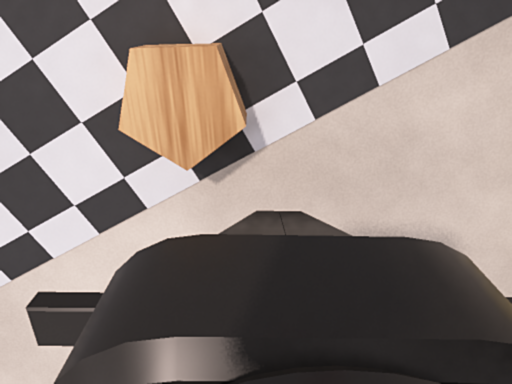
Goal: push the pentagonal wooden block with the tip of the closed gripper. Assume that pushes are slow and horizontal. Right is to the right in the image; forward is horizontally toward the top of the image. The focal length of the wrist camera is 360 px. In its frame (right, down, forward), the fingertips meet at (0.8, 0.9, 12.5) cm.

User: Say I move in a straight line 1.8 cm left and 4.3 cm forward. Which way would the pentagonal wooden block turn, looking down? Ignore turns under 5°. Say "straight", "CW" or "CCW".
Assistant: CCW
